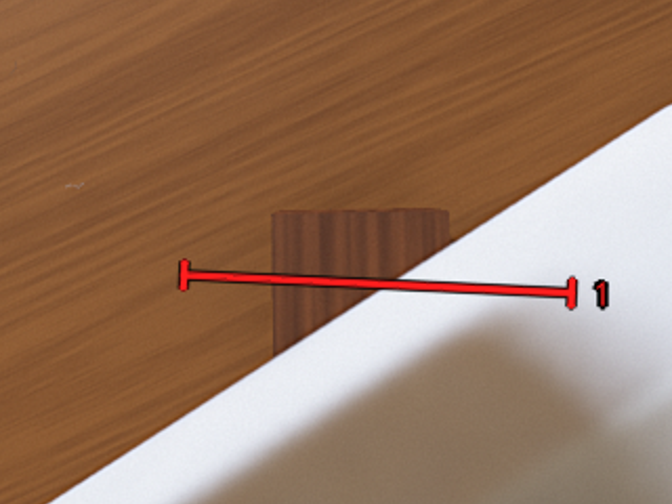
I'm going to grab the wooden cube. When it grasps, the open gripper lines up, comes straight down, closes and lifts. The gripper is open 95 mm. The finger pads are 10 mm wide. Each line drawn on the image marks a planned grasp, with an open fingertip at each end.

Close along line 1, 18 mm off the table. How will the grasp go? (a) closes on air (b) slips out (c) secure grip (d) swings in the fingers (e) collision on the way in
c
